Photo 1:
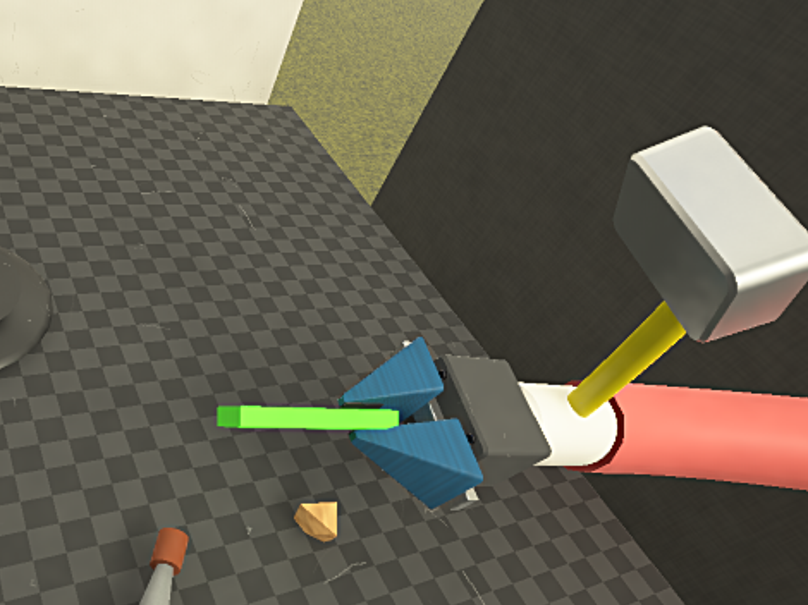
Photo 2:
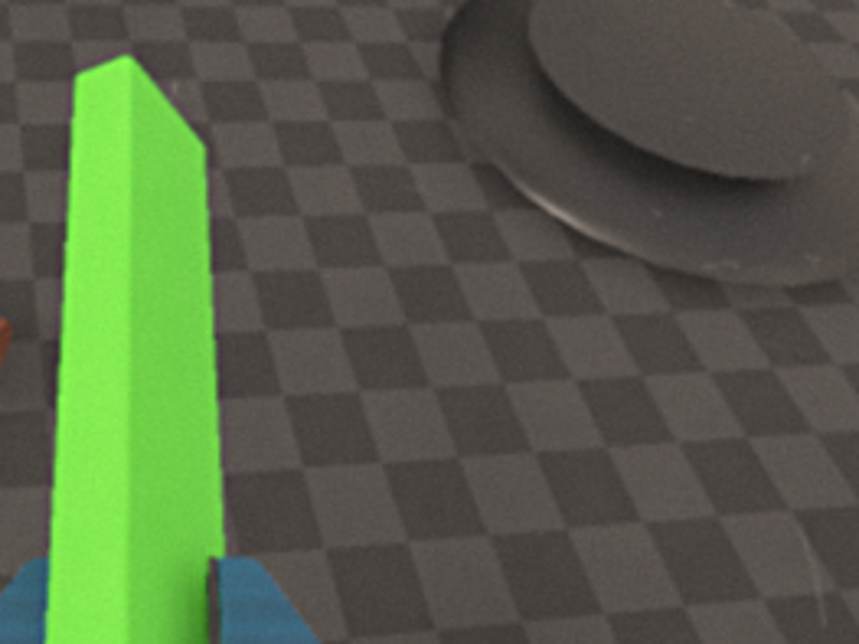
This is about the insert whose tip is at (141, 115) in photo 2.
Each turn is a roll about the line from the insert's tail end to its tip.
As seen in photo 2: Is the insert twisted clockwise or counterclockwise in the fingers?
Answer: Counterclockwise
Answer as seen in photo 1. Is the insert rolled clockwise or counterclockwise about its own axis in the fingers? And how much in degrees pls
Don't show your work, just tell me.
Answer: Clockwise, 29 degrees
